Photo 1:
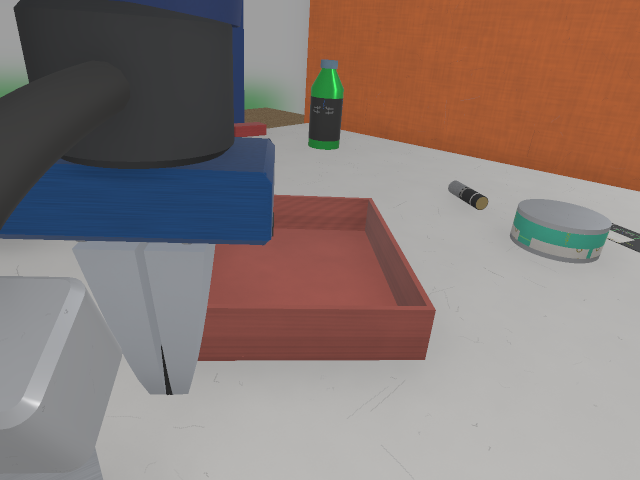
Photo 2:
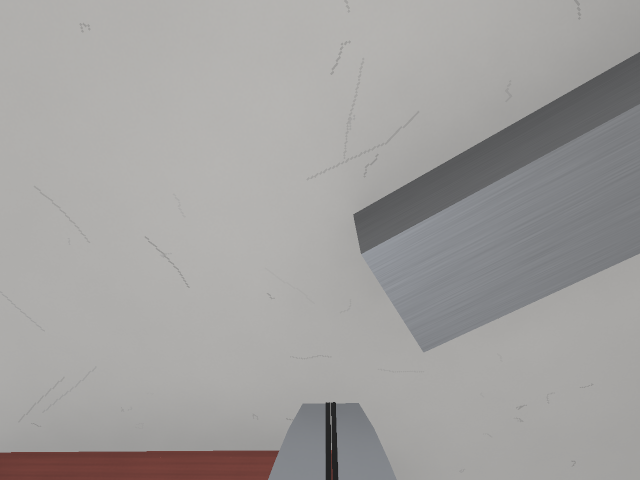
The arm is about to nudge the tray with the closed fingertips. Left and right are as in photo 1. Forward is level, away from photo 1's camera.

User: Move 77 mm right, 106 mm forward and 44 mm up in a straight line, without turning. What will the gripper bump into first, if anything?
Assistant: Nothing
